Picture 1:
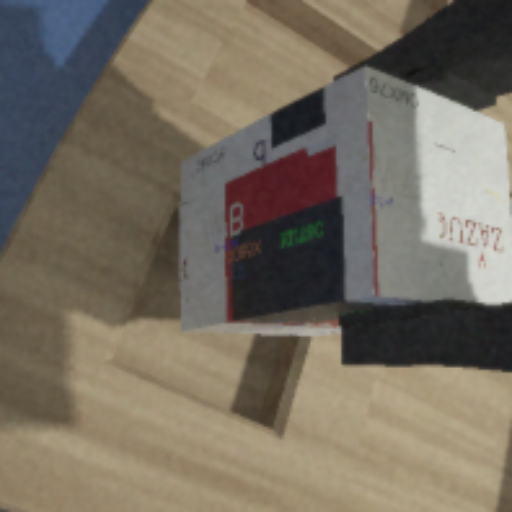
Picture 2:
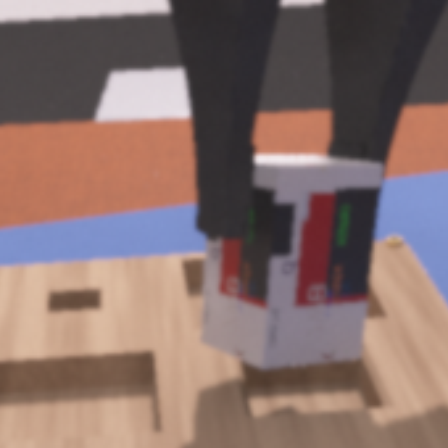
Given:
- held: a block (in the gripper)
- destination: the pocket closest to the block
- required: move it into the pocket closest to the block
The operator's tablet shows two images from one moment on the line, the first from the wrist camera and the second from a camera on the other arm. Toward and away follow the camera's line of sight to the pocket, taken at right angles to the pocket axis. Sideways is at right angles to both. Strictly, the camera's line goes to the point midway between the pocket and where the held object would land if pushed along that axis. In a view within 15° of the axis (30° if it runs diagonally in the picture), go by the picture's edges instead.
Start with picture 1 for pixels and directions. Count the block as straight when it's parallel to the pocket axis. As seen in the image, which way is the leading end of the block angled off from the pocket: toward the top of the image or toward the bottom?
top
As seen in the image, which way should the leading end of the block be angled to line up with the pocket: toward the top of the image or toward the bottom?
bottom
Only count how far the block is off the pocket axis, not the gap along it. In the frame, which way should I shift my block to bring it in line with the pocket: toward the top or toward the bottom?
bottom
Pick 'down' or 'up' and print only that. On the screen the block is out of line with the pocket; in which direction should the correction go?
down
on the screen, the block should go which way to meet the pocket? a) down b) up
a
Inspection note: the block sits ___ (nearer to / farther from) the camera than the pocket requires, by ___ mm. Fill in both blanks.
Farther from, 7 mm
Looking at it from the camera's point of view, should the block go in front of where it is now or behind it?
front
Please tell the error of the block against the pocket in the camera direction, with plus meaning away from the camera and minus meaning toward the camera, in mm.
+7 mm
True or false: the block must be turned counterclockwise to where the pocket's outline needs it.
False
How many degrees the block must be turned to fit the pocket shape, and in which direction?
26° clockwise
